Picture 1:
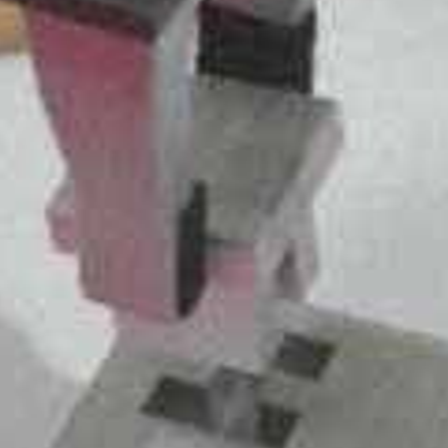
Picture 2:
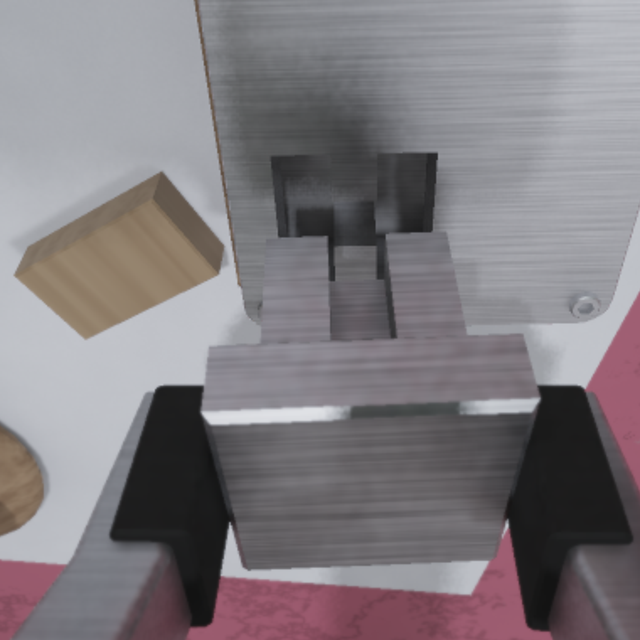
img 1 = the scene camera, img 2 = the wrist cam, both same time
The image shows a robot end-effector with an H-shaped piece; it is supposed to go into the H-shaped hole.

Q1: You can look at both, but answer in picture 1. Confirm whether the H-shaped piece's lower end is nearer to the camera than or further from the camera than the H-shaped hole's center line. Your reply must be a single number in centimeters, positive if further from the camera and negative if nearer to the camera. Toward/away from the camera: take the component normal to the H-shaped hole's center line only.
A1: 0.09

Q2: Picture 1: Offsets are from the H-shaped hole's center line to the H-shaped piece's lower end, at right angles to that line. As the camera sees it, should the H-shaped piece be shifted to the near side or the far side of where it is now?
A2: the near side

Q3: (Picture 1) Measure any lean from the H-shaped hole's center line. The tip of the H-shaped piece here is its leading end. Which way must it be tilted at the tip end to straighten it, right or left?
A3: left

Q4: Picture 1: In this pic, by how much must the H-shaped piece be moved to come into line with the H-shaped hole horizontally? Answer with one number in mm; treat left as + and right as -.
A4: -2.0 mm
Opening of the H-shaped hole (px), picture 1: (239, 378)
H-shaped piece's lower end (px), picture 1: (222, 304)
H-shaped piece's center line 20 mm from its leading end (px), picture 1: (206, 222)
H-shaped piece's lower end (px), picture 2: (357, 299)
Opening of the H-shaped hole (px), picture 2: (355, 224)
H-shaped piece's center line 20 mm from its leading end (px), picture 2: (363, 398)
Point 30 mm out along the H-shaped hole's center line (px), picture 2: (358, 342)
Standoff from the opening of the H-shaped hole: 1.79 cm
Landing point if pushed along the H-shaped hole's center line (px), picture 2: (355, 234)
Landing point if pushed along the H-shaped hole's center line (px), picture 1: (228, 375)

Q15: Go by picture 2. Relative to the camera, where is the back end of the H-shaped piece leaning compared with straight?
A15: Away from the camera
